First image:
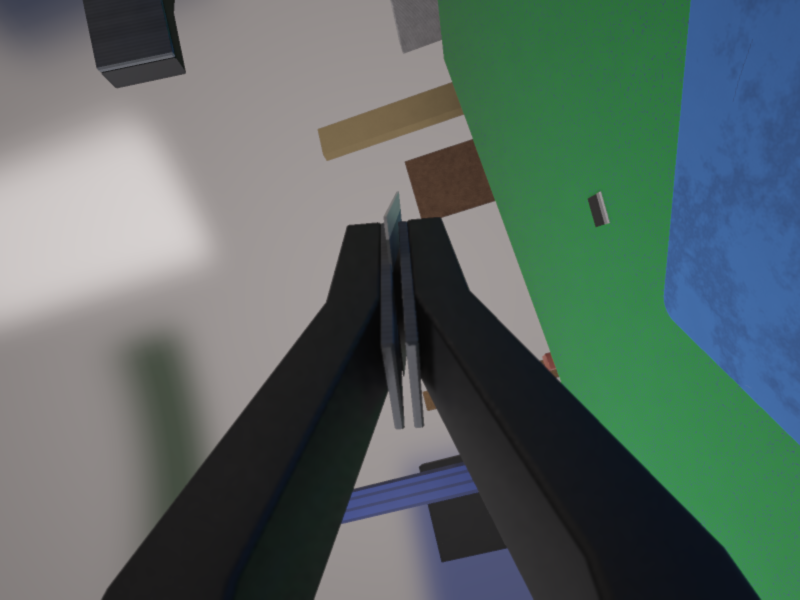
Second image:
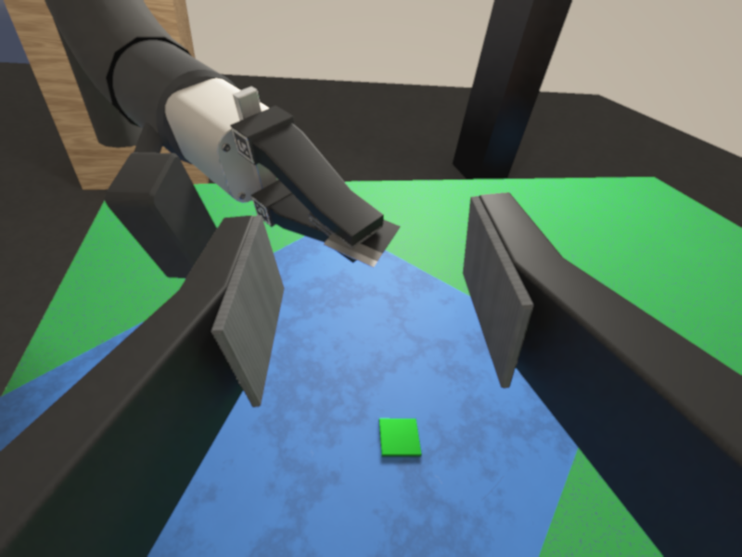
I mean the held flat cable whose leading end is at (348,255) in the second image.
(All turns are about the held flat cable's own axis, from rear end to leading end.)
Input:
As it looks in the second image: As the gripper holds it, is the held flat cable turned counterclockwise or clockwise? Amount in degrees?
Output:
4.7° clockwise
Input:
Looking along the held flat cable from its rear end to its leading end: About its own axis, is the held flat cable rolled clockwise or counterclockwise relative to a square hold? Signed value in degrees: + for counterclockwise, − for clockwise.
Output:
4.7
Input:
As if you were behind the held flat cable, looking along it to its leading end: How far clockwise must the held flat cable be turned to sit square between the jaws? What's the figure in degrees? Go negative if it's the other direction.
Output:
4.7
